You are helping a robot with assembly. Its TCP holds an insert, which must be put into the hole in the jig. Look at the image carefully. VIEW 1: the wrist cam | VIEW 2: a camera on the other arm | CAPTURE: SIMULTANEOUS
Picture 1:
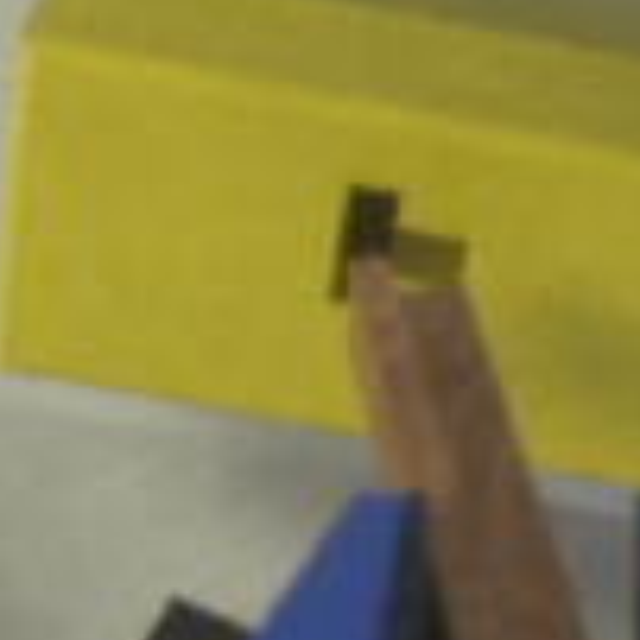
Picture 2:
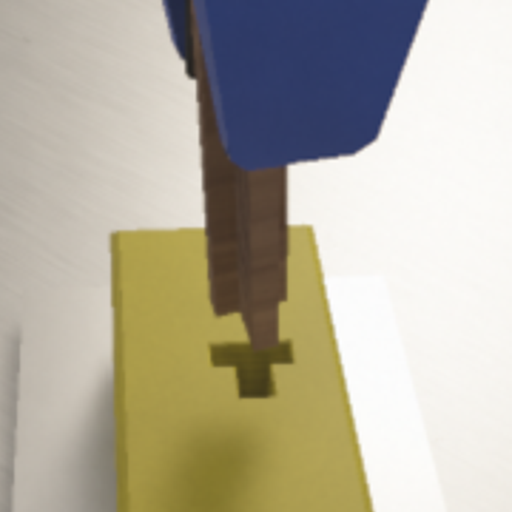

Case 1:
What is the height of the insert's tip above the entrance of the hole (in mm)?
7.1
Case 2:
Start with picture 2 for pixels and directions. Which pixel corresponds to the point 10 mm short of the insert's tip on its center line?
(254, 254)
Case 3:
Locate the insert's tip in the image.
(255, 319)
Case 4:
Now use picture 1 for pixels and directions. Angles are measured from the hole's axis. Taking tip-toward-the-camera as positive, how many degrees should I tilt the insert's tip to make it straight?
-3 degrees
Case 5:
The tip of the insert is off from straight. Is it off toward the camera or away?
toward
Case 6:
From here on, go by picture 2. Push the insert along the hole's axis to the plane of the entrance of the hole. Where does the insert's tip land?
(254, 373)
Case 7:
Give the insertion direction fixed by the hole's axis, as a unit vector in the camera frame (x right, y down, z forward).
[-0.05, 0.76, 0.65]
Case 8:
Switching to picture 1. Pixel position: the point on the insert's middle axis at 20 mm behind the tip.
(462, 486)
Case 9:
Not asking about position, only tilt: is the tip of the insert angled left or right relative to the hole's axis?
left
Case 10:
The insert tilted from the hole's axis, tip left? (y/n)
yes
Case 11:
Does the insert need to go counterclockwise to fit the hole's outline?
No
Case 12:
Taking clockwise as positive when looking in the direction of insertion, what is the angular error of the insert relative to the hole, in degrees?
-11°
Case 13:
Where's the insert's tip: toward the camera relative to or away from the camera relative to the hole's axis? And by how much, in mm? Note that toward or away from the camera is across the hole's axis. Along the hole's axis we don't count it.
0.0 mm
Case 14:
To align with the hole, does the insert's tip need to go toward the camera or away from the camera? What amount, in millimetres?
0.0 mm
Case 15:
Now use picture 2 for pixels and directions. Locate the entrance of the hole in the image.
(253, 368)
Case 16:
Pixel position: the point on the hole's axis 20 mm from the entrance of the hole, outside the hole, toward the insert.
(257, 206)
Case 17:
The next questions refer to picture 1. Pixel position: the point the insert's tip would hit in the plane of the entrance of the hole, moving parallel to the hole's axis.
(414, 259)
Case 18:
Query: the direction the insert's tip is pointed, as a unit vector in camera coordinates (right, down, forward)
[-0.20, -0.58, 0.79]
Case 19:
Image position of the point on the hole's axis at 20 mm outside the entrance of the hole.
(379, 398)
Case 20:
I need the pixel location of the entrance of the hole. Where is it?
(403, 256)
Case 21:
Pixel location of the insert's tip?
(407, 306)
